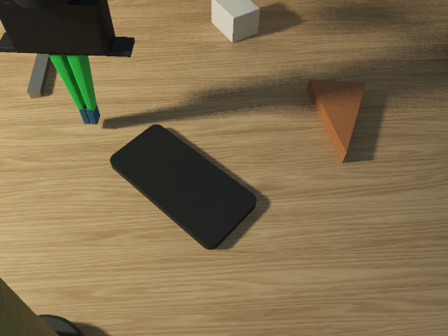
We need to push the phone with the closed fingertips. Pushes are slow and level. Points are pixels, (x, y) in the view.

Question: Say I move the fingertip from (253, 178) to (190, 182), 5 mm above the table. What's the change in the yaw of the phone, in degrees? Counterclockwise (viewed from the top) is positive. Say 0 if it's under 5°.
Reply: -18
